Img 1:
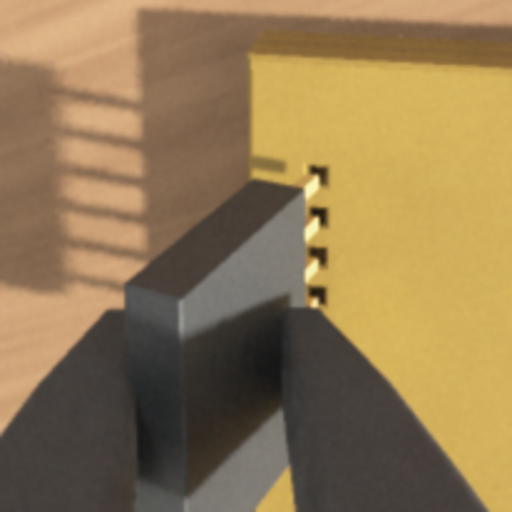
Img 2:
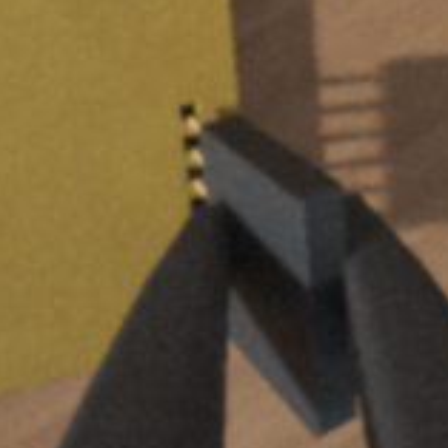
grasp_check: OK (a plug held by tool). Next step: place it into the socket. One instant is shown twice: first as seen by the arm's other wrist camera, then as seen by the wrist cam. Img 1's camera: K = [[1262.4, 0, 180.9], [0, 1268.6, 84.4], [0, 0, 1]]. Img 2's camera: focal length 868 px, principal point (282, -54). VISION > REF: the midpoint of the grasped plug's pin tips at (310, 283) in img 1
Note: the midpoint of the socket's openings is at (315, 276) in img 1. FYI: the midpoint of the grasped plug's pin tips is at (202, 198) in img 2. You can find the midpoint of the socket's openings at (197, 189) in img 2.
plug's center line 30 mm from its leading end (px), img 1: (182, 418)
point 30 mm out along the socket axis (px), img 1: (265, 426)
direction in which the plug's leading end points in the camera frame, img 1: [0.49, -0.30, 0.82]
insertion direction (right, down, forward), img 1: [0.25, -0.33, 0.91]
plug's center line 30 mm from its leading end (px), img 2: (309, 295)
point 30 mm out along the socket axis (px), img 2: (244, 300)
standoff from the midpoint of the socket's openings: 2 mm
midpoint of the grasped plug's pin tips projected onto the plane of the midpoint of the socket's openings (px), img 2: (199, 191)
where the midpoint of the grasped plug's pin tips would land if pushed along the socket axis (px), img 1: (313, 273)
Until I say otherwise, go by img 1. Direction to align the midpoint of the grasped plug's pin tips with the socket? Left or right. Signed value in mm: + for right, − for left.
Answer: 0
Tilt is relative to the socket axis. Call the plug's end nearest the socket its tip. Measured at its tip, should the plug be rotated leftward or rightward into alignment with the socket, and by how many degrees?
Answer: Leftward, 14.3°
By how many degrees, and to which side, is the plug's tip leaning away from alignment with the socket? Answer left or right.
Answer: 14.3 degrees, right
